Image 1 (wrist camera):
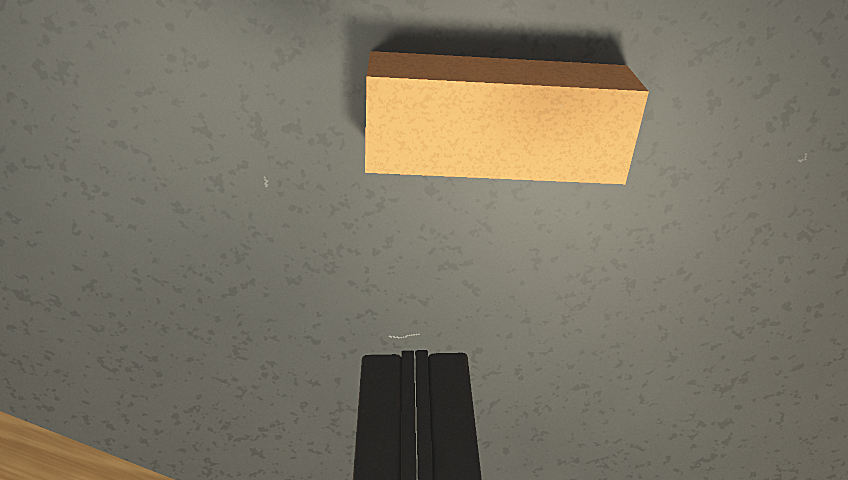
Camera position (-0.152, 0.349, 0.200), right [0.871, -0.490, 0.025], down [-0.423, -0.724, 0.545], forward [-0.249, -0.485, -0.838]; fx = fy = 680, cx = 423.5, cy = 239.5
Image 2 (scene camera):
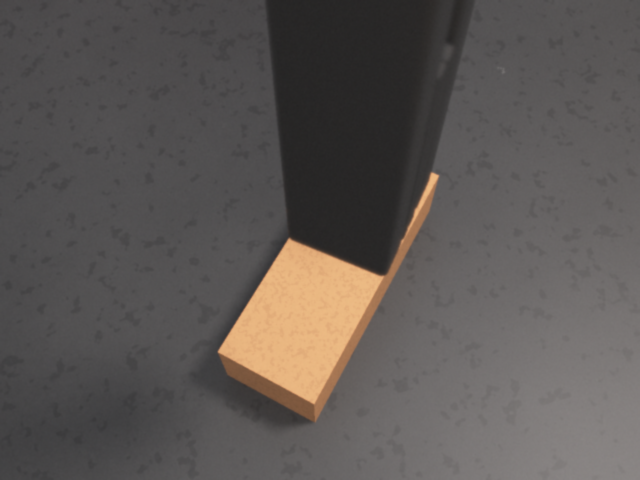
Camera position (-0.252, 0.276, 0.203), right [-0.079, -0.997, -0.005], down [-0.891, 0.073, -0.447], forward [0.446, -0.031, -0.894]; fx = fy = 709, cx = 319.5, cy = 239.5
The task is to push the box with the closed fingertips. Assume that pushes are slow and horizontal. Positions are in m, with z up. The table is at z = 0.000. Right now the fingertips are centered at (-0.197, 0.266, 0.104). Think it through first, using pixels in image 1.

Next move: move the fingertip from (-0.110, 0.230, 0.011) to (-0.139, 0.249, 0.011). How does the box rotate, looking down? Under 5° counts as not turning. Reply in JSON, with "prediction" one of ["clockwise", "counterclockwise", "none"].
Center of mass: (498, 118)
Path: (721, 126) to (608, 121)
Looking along the push, its line passes 0.001 m right of the center of mass.
That leaves almost no lever to turn it.
Answer: {"prediction": "none"}
